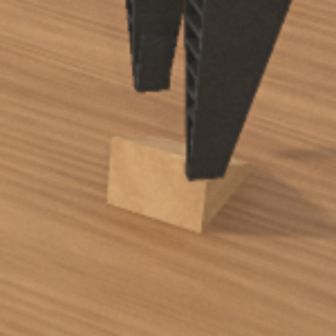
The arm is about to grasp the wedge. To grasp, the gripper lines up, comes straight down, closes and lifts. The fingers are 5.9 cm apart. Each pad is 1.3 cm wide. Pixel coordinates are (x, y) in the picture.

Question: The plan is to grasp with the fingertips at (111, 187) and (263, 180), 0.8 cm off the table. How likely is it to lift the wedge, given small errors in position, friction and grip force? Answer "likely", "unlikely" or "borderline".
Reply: borderline
